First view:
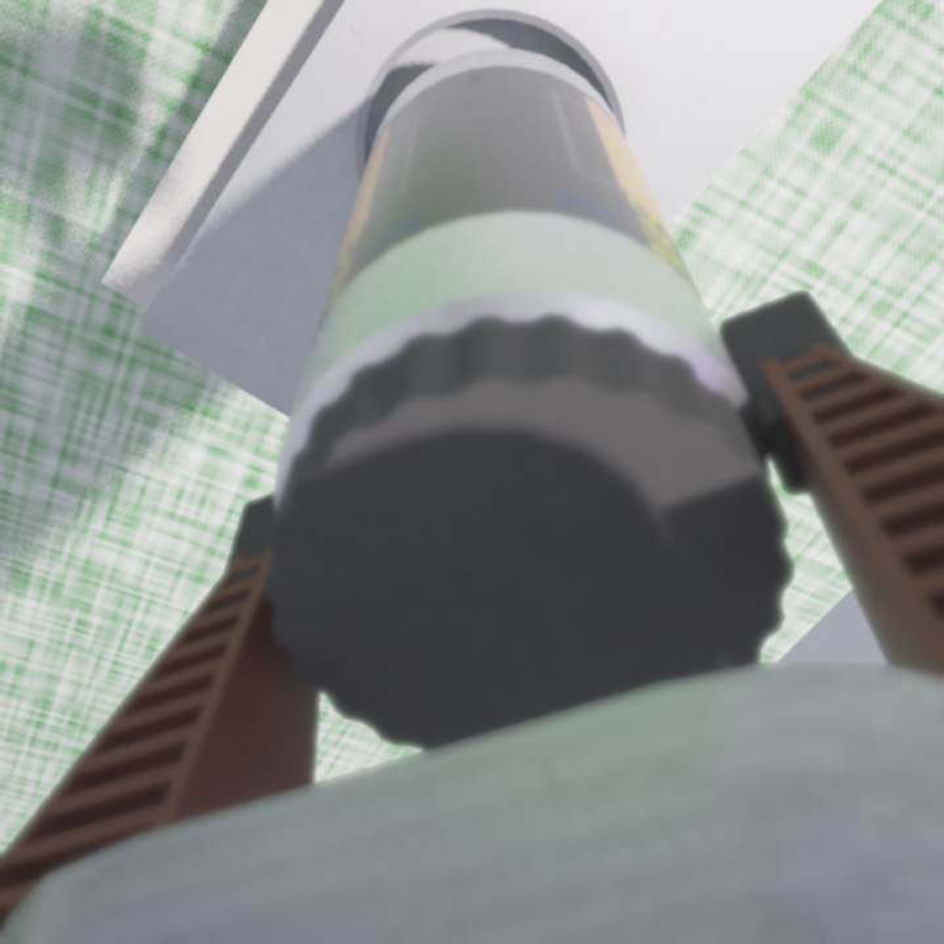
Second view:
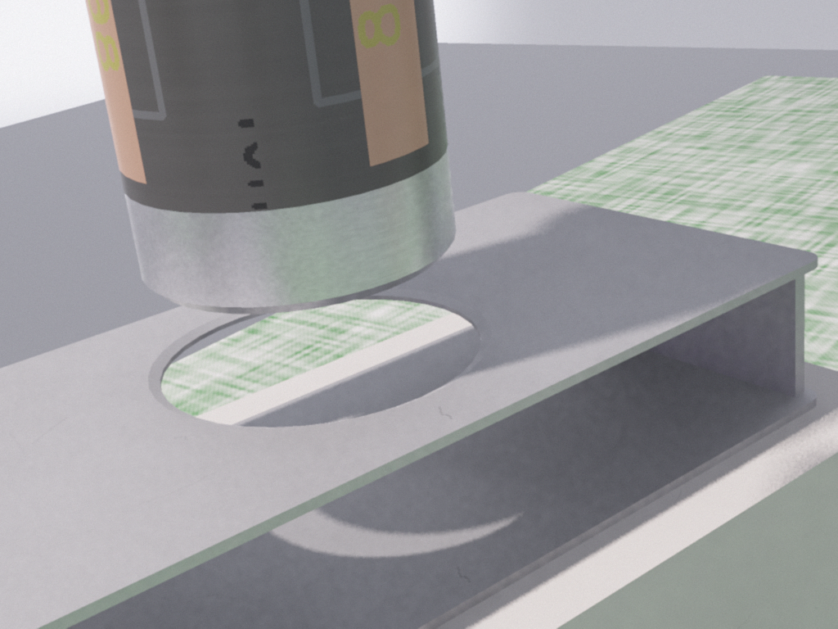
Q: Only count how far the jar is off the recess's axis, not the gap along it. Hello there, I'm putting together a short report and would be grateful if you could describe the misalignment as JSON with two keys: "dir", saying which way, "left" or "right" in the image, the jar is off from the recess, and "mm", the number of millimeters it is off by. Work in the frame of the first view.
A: {"dir": "right", "mm": 1}
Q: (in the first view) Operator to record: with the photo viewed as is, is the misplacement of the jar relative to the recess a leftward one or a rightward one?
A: Rightward
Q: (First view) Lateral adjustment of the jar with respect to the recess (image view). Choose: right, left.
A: Left
